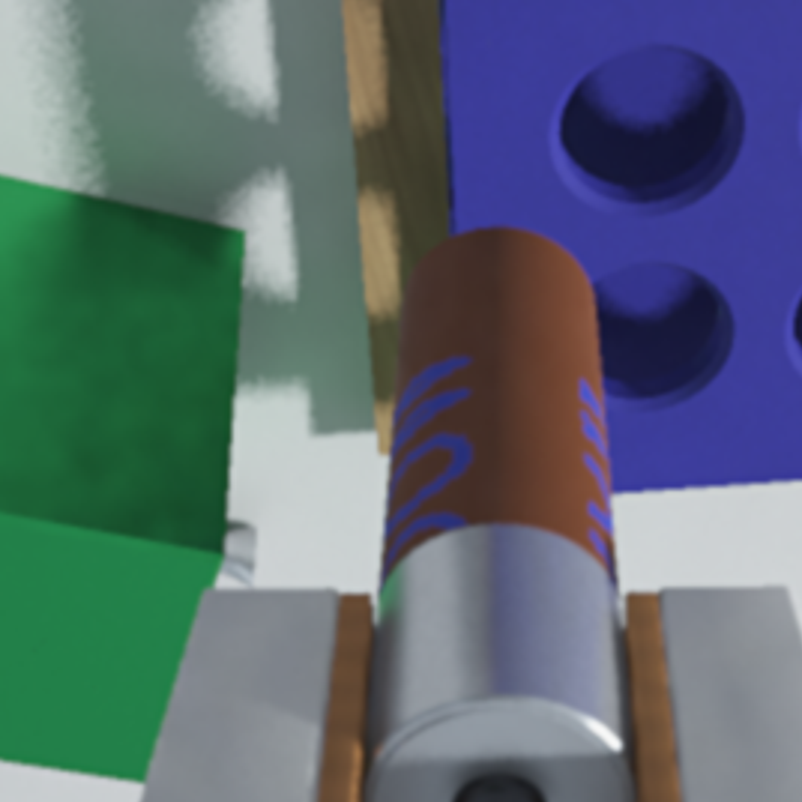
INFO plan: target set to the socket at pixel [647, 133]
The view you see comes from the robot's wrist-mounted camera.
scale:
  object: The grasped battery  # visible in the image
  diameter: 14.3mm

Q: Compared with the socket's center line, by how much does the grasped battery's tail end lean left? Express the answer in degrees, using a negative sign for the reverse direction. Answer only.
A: 4
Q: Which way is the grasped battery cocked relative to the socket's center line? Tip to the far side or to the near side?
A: Far side
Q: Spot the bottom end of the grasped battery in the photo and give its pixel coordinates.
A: (498, 308)
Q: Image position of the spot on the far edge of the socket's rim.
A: (660, 206)
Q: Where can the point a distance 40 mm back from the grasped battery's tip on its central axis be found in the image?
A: (499, 673)
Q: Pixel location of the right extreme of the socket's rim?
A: (733, 114)
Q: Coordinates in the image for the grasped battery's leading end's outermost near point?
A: (478, 225)
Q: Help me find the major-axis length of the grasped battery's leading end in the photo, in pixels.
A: 192 px
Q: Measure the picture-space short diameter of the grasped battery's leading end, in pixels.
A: 165 px
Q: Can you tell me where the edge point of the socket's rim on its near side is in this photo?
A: (633, 56)
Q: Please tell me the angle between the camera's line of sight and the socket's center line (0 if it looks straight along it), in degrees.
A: 30°
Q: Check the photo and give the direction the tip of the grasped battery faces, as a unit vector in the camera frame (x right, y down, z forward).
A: [-0.01, -0.50, 0.86]
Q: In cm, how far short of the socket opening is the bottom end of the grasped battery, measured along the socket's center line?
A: 2.35 cm
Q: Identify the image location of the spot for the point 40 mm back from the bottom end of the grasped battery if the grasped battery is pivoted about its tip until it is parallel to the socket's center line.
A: (551, 703)
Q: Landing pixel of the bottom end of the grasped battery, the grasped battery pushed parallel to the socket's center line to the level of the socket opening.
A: (477, 152)
